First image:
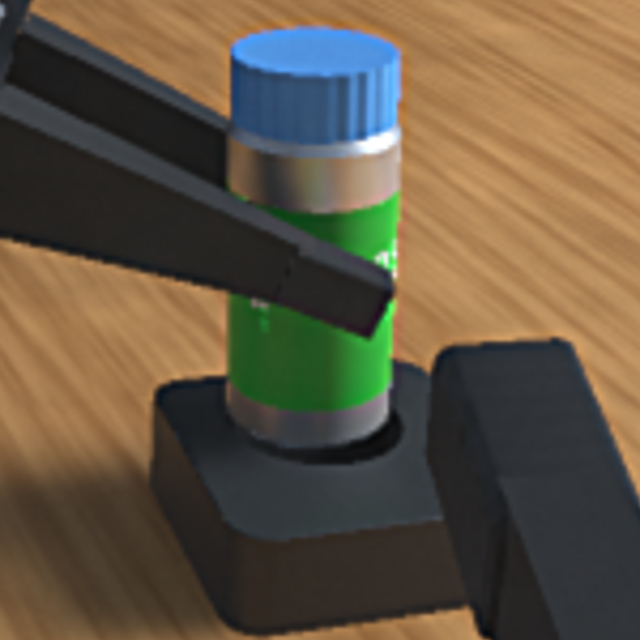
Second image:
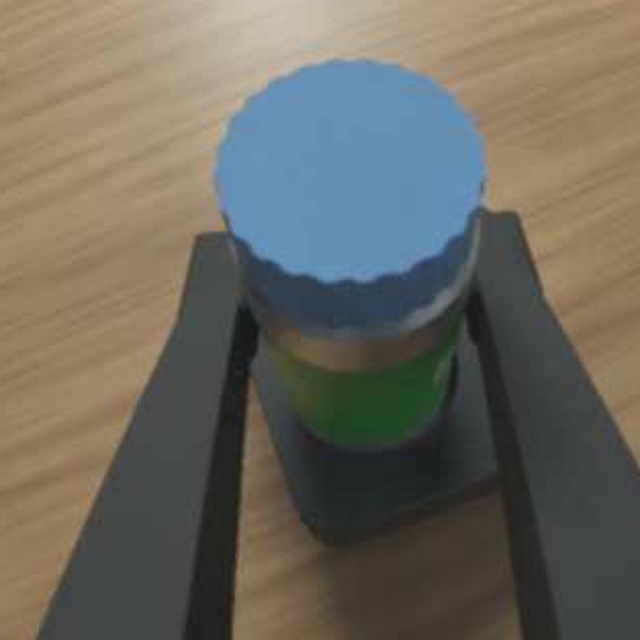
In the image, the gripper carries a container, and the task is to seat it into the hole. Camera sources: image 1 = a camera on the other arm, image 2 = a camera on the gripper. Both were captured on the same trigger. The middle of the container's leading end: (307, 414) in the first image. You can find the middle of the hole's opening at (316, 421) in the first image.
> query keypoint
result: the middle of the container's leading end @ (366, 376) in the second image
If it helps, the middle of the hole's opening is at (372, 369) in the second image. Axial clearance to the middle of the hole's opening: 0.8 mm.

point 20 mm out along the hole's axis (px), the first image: (324, 324)
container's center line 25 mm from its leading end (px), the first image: (310, 292)
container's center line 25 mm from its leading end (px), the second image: (362, 326)
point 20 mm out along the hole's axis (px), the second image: (368, 325)
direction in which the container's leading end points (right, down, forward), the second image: [0.06, 0.46, 0.88]
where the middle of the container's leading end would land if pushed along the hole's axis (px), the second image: (366, 378)
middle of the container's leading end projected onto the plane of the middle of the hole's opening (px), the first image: (307, 418)
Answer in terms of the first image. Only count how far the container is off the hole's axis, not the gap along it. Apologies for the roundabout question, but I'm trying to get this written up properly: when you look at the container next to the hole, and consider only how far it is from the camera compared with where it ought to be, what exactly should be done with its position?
Move it closer to the camera
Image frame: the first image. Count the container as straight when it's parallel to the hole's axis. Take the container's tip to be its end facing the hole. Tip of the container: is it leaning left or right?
Right.
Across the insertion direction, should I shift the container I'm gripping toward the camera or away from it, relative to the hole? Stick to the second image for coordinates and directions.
I should shift it away from the camera.
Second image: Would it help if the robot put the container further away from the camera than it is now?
Yes
